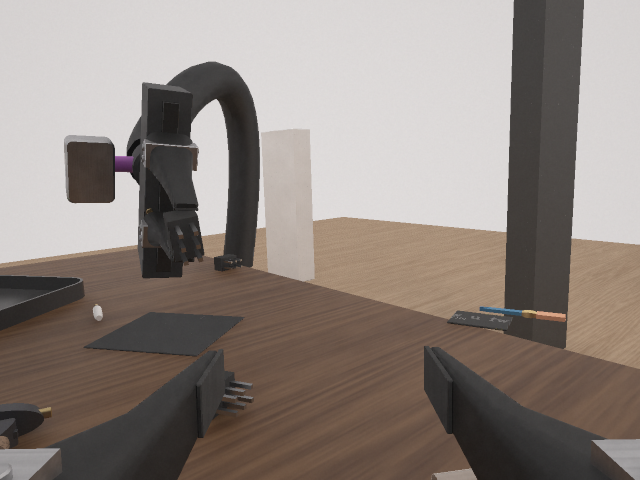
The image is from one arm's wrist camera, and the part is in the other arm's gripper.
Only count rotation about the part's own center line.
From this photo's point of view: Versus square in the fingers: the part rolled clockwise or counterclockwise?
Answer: counterclockwise
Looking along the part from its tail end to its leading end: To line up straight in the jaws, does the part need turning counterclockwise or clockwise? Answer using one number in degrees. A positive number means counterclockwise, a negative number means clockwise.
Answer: 13
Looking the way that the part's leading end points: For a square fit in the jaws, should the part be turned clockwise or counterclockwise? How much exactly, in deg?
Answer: counterclockwise, 13 degrees
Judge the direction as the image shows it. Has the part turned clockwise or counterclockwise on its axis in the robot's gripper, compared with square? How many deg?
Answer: counterclockwise, 13 degrees
